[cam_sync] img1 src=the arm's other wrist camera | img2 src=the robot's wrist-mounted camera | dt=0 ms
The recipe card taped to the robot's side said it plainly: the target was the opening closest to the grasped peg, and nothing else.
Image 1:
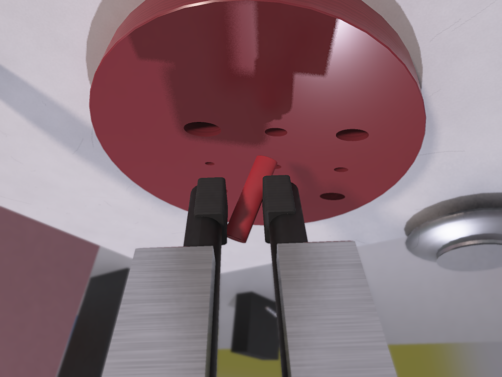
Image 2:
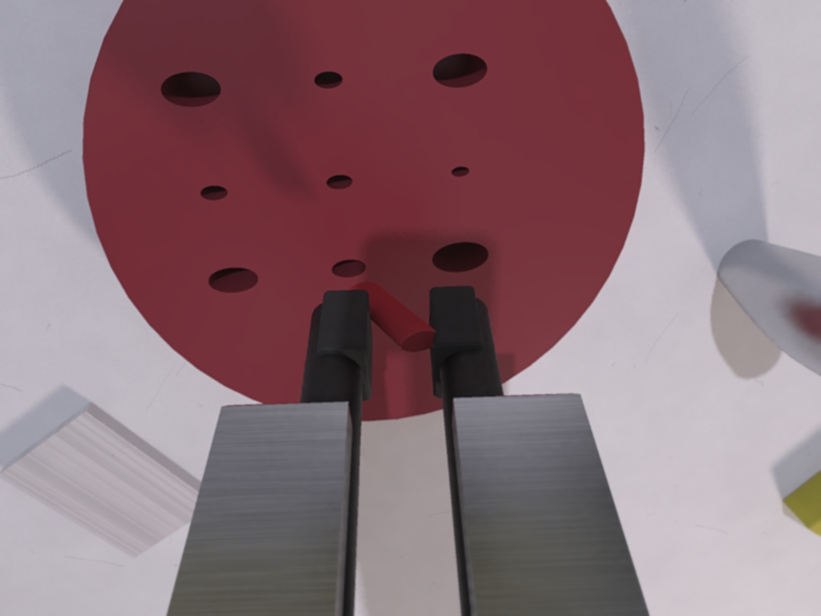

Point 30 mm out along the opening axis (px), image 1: [272, 191]
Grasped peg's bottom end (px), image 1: [267, 159]
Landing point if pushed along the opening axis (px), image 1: [269, 132]
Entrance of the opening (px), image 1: [276, 132]
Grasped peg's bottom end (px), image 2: [362, 290]
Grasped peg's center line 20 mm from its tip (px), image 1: [249, 202]
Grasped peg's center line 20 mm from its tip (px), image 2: [392, 316]
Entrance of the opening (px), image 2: [348, 268]
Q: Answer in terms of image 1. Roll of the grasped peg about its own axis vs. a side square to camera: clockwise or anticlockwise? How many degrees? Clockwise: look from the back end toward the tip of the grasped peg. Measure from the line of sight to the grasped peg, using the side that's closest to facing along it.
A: 11.0° anticlockwise
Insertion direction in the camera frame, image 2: [-0.13, -0.48, 0.87]
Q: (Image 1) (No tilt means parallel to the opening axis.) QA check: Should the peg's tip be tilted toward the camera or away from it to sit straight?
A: The tip should be tilted 7.8° away from the camera.
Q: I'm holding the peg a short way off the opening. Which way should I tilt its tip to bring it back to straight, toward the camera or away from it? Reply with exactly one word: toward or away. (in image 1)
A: away
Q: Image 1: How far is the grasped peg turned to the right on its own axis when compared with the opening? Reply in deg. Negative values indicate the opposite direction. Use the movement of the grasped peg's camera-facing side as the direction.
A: 0.9
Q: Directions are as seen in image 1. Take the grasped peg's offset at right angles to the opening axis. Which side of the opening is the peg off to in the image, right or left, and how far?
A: Left, 3.0 mm
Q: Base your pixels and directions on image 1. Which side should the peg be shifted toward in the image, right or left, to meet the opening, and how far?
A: Right, 3.0 mm
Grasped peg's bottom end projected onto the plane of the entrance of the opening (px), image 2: [359, 267]
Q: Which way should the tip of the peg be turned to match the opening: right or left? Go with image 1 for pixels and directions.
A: Left
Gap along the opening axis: 14.6 mm
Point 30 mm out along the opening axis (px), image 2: [354, 322]
